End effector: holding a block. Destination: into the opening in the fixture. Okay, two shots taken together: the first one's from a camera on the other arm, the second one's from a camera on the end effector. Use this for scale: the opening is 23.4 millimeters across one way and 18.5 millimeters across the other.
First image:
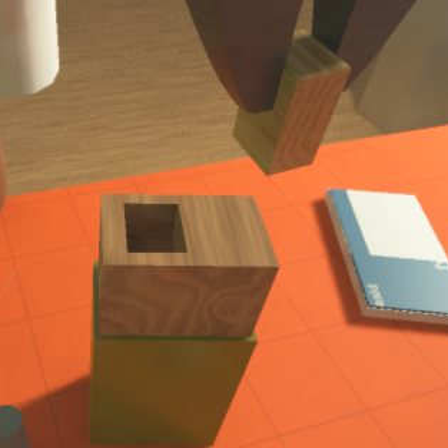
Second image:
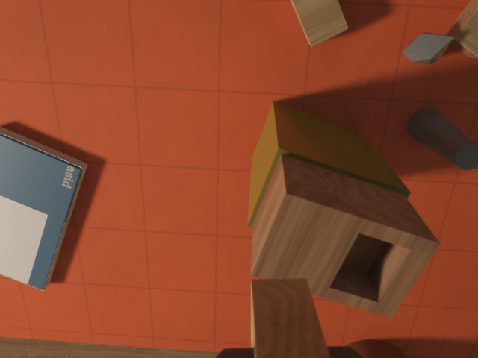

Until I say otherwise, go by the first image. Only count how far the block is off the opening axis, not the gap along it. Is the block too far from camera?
Yes

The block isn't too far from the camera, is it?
Yes, it is.

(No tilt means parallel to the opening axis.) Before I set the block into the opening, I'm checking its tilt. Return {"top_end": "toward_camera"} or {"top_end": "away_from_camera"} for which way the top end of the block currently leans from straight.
{"top_end": "toward_camera"}

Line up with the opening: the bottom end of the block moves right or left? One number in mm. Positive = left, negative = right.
28.9

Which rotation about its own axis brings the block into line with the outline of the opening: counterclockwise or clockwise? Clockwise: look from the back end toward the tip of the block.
Clockwise

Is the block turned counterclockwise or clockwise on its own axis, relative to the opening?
Counterclockwise

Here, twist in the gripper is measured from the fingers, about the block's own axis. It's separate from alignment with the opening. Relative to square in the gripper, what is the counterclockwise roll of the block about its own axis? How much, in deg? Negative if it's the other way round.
0
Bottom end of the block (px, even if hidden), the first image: (270, 150)
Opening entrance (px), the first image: (154, 226)
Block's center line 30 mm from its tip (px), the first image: (301, 53)
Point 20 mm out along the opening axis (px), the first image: (161, 175)
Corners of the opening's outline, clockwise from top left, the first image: (123, 203), (178, 204), (187, 253), (127, 252)
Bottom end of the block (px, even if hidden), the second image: (277, 308)
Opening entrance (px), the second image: (369, 269)
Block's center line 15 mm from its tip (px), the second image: (284, 349)
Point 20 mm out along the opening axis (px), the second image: (386, 312)
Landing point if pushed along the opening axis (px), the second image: (274, 253)
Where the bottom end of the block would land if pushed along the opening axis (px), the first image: (249, 218)

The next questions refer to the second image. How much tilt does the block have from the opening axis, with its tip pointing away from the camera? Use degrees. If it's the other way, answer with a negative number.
3
